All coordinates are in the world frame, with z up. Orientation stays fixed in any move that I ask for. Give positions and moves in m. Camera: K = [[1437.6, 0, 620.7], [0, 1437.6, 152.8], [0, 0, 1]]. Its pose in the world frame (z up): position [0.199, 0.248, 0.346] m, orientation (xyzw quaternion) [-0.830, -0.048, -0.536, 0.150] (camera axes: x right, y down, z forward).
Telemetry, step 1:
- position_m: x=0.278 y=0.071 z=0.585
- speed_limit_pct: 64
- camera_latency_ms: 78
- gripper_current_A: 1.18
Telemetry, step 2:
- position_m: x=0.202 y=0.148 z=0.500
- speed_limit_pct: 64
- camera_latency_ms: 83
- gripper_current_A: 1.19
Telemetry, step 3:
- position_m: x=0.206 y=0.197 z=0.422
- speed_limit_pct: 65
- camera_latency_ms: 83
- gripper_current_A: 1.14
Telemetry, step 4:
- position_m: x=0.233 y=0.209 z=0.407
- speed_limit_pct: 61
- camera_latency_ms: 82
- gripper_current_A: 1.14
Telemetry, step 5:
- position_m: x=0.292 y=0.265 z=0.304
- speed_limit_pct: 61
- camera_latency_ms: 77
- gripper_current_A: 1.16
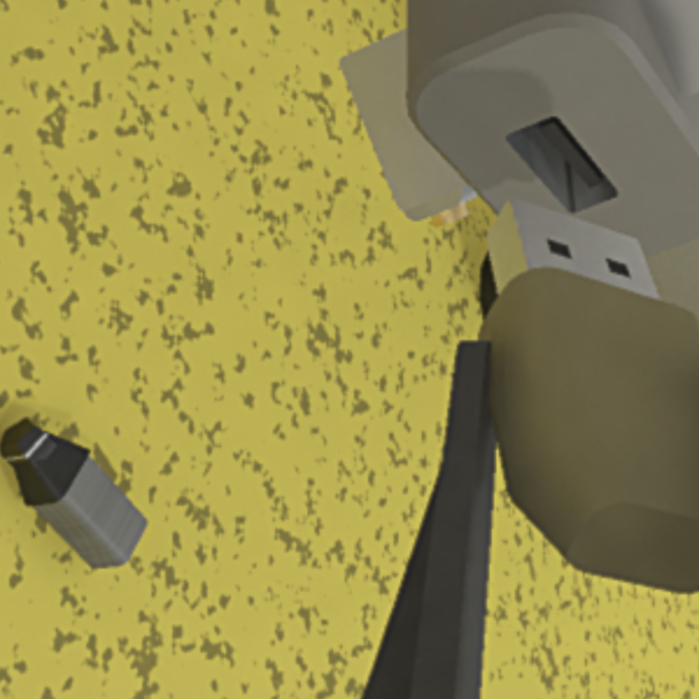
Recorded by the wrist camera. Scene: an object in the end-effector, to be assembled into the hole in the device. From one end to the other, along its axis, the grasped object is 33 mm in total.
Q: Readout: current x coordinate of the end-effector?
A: 0.292 m

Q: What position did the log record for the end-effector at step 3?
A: x=0.206 y=0.197 z=0.422

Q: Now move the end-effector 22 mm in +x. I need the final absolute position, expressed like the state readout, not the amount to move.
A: x=0.314 y=0.265 z=0.304

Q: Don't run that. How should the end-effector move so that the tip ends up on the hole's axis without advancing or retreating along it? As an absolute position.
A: x=0.296 y=0.263 z=0.303
